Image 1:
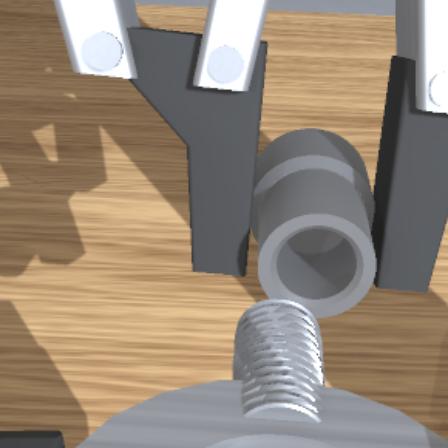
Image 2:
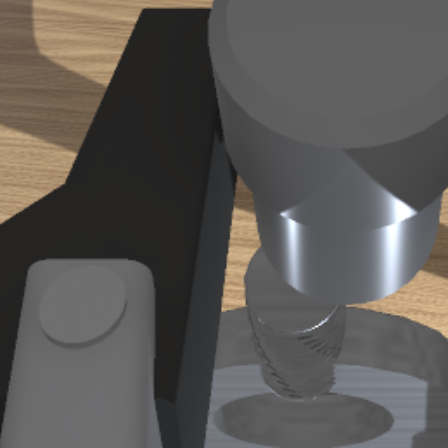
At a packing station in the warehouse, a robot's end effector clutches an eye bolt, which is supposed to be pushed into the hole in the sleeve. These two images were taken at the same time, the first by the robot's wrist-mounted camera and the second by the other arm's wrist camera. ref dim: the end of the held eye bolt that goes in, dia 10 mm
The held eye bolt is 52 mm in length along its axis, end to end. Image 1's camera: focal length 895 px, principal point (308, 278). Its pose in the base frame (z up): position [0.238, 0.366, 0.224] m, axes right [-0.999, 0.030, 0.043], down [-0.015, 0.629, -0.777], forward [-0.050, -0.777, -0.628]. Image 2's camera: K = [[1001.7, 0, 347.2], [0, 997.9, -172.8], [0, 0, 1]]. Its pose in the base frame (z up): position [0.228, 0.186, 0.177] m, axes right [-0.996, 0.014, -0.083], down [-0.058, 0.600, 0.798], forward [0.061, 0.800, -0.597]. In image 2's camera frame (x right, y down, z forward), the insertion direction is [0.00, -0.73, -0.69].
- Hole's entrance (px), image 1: (317, 267)
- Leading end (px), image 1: (277, 332)
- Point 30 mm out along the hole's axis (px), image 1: (330, 409)
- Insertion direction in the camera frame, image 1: [-0.04, -0.49, 0.87]
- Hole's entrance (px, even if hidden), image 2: (347, 211)
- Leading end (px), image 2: (294, 279)
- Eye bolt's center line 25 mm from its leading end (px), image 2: (302, 370)
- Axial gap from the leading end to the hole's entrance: 0.016 m
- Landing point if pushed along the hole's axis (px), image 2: (287, 203)
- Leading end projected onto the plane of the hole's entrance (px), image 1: (277, 268)
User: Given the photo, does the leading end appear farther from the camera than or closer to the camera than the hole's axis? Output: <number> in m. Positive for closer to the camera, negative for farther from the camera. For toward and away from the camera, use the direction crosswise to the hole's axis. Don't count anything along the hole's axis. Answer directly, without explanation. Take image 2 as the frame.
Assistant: -0.001
